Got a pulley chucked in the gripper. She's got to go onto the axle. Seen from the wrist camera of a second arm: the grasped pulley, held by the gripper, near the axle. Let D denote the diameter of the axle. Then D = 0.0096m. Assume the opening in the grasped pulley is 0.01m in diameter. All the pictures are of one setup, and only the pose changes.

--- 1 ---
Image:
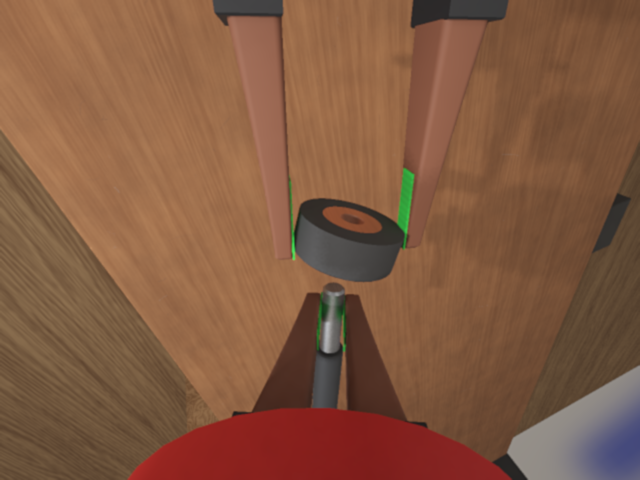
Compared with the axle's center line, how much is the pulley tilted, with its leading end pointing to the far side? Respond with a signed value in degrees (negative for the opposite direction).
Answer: -3
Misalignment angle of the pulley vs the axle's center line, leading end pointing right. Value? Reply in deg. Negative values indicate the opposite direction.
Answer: -11
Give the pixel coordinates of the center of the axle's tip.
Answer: (334, 287)
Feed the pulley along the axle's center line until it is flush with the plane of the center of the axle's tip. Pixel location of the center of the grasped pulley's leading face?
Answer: (339, 283)

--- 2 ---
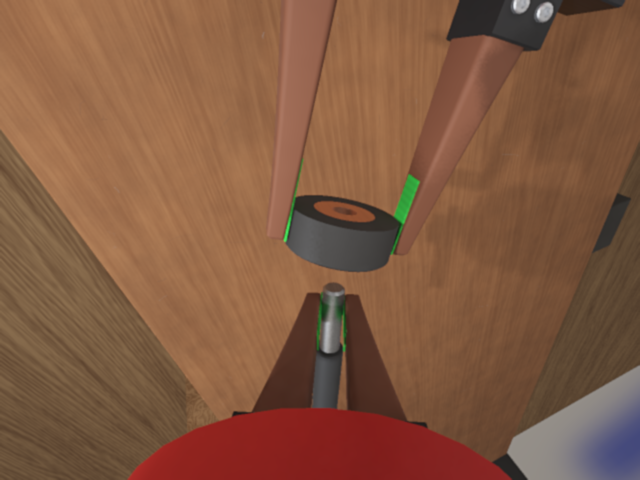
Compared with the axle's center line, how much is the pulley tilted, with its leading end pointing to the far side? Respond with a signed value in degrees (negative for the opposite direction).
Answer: -7
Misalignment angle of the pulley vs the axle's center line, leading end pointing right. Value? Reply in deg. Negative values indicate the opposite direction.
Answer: -7
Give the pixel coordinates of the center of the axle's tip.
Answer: (334, 287)
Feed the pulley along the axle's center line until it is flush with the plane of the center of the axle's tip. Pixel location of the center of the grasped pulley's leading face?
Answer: (333, 285)

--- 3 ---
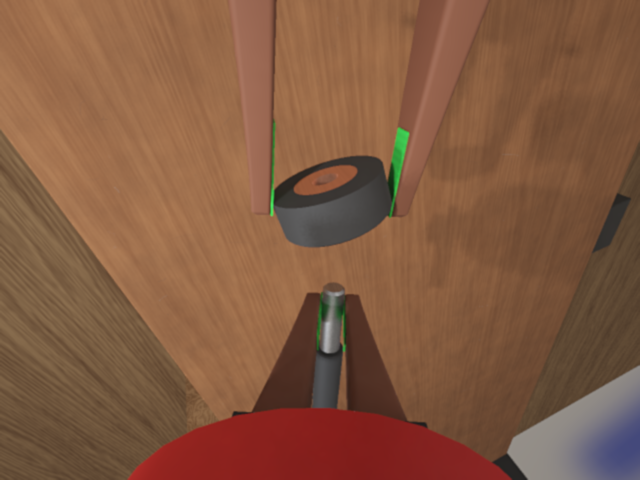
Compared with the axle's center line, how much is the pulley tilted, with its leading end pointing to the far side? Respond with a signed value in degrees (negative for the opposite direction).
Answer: 4
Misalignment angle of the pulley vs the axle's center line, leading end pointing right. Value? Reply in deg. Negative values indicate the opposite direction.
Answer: 20
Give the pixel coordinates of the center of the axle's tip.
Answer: (334, 287)
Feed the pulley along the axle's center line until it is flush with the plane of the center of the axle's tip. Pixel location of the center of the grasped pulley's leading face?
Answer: (331, 285)

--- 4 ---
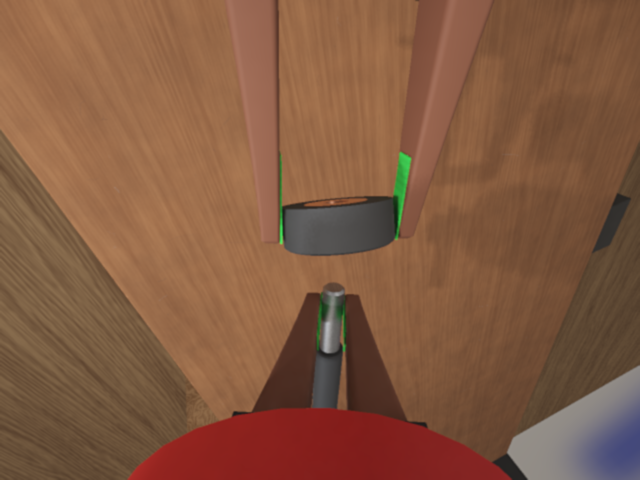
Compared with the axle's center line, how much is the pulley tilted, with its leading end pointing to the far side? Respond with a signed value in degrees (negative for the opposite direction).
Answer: -16
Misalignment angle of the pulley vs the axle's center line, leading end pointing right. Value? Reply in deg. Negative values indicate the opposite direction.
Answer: 9
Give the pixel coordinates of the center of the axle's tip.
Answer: (334, 287)
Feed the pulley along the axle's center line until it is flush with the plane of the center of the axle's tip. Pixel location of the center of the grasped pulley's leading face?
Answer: (335, 290)

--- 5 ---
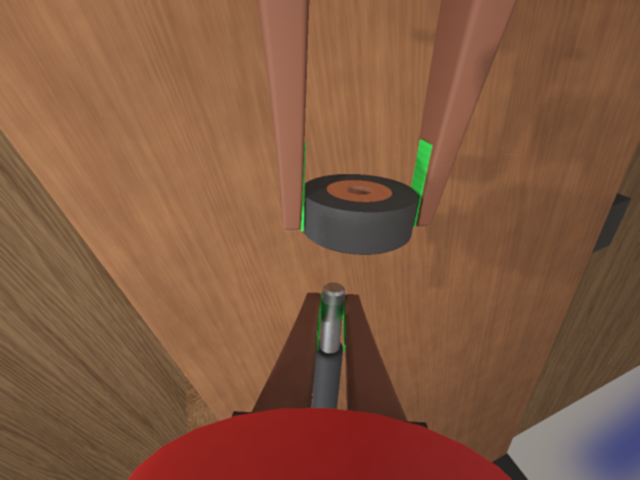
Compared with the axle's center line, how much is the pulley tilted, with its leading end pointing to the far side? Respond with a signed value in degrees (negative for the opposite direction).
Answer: 0
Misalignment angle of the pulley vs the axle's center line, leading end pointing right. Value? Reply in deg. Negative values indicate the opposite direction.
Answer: 1
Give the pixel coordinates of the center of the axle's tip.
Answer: (334, 287)
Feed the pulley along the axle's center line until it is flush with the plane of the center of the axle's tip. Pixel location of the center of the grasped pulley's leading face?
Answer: (349, 286)

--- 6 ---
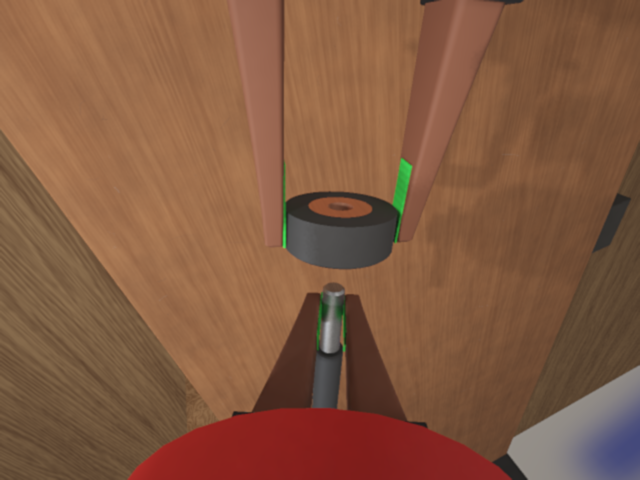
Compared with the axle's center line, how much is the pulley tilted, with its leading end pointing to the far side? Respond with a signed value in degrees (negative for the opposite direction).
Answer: -3
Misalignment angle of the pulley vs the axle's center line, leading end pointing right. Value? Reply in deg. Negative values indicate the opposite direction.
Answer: 1
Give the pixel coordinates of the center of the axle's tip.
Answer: (334, 287)
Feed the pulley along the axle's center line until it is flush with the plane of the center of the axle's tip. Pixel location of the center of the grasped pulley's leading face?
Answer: (334, 287)

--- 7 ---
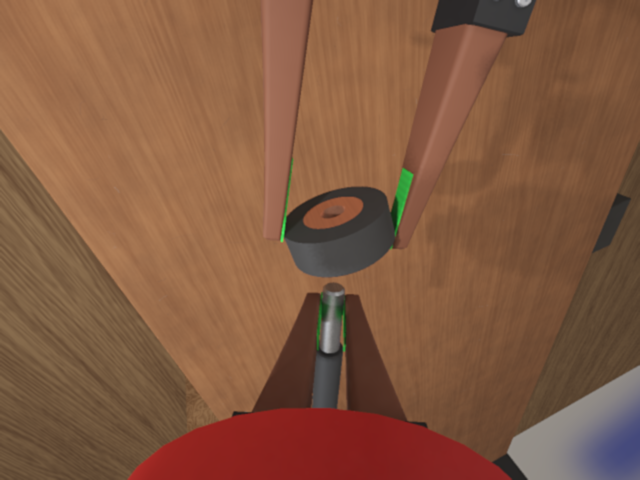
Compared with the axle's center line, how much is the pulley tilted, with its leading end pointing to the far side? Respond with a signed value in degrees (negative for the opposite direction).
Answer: 6
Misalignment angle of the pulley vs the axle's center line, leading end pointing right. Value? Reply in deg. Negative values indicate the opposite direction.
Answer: 19
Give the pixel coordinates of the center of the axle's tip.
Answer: (334, 287)
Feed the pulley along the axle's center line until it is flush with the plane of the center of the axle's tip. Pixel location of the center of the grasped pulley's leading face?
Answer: (340, 282)

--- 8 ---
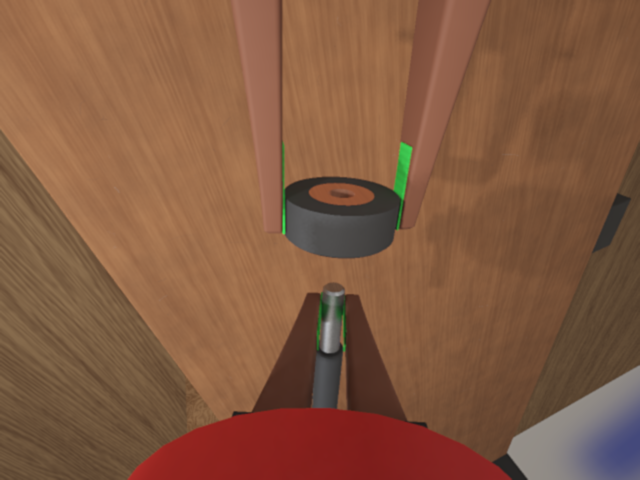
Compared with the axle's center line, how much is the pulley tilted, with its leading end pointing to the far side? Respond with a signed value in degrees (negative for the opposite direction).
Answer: 0
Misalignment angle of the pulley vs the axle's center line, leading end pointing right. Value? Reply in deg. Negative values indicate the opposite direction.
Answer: 0
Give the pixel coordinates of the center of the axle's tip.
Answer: (334, 287)
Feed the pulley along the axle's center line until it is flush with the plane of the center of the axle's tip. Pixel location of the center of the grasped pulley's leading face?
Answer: (334, 287)
